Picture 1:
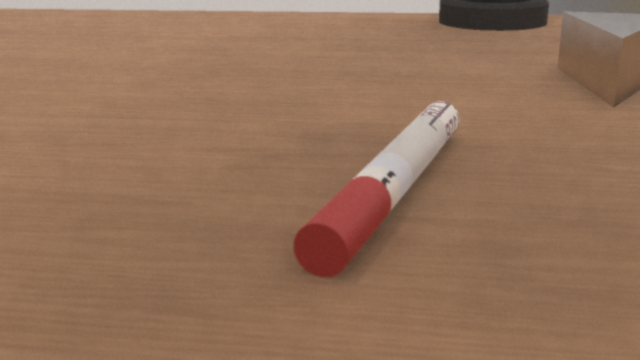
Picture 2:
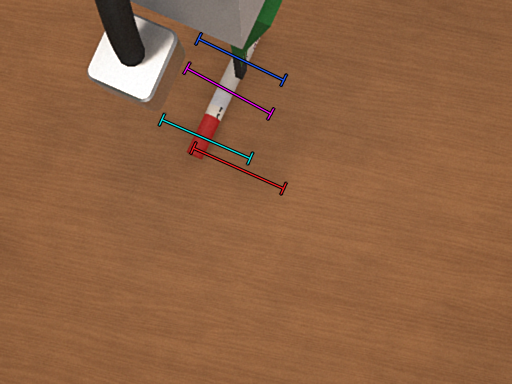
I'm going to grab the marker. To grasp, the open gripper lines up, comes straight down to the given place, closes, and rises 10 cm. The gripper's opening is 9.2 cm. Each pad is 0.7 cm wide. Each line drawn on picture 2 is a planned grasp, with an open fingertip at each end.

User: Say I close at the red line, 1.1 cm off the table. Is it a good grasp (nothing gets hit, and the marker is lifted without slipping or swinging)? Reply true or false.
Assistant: false

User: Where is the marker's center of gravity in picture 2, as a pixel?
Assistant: (225, 89)
